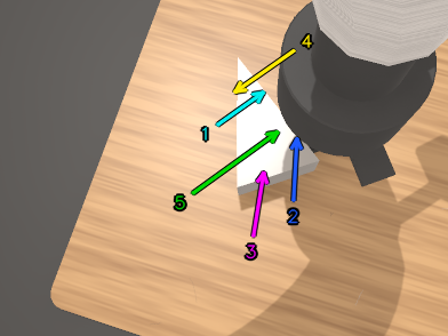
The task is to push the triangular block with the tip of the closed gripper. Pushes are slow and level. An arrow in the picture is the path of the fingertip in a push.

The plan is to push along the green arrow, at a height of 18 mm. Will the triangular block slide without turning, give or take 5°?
No
